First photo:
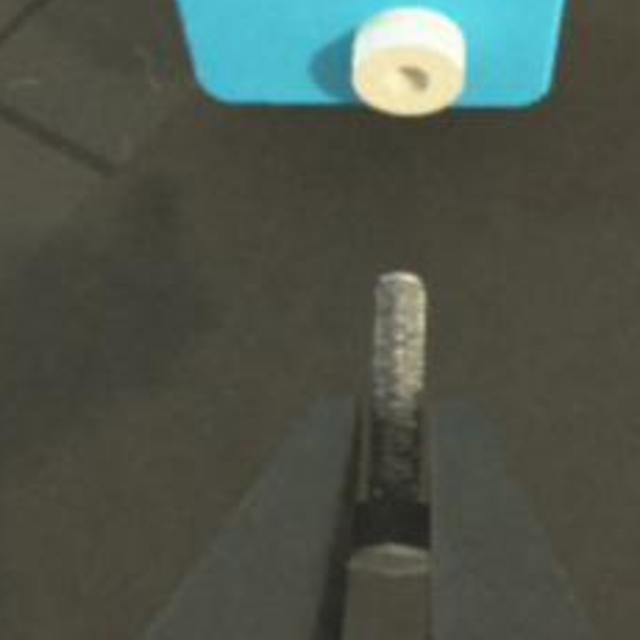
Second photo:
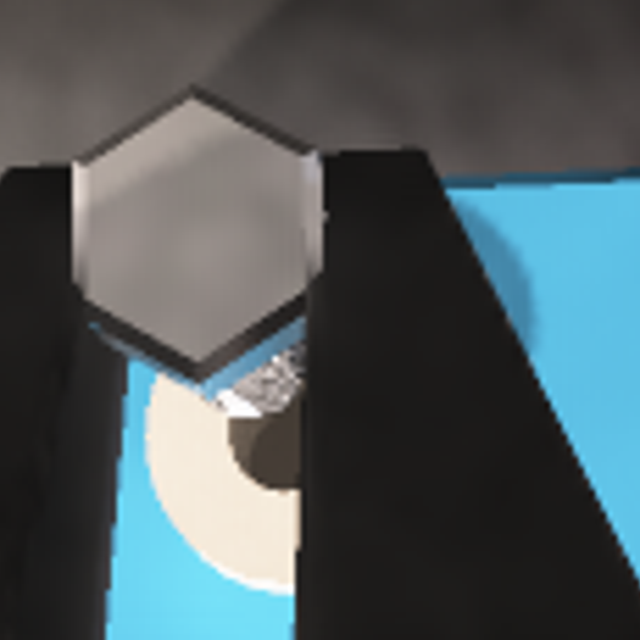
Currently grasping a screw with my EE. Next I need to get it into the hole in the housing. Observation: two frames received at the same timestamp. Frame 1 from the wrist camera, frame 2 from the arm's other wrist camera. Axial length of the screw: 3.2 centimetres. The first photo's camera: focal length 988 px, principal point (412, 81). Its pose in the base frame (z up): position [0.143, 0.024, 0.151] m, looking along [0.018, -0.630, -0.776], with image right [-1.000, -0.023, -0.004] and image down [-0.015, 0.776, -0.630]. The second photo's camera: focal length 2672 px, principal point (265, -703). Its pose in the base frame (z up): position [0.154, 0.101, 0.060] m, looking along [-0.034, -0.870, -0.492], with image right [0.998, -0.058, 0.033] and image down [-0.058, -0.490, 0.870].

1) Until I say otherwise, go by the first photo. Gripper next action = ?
It's lined up and straight, so slide it straight in.
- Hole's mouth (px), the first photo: (407, 80)
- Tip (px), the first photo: (400, 284)
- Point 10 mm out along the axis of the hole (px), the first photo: (406, 136)
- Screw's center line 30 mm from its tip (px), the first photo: (391, 544)
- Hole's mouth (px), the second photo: (283, 430)
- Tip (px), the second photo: (248, 352)
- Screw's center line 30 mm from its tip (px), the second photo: (198, 236)
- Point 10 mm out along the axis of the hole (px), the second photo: (273, 408)
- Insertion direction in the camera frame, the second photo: [0.06, 0.49, 0.87]
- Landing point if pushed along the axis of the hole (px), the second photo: (283, 434)
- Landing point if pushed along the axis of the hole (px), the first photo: (407, 79)
